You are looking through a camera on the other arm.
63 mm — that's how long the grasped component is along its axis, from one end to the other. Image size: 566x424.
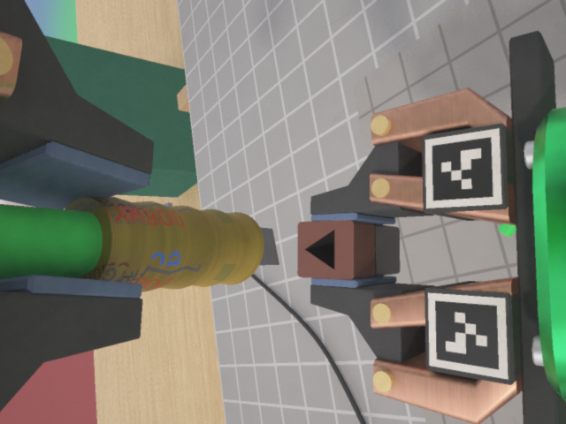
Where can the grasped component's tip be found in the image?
[268, 249]
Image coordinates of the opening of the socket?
[324, 249]
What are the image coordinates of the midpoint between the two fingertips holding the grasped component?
[95, 243]
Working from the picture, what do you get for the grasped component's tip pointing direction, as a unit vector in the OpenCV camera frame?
[0.56, 0.08, 0.83]
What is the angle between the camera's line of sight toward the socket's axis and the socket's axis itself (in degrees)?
29°
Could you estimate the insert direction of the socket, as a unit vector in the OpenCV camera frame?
[0.54, 0.08, 0.84]
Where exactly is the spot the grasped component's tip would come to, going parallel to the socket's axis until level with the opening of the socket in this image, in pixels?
[308, 249]
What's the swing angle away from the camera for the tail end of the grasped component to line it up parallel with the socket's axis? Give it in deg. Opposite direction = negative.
-1
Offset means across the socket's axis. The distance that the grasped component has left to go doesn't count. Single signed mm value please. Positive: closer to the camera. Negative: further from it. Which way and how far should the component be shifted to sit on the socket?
4.8
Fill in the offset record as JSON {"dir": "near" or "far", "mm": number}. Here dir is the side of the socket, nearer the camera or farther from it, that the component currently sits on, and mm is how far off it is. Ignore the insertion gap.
{"dir": "far", "mm": 4.8}
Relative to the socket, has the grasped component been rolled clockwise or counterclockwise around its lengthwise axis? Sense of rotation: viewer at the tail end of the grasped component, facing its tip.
counterclockwise
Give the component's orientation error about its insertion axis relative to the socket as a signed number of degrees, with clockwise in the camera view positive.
-14°
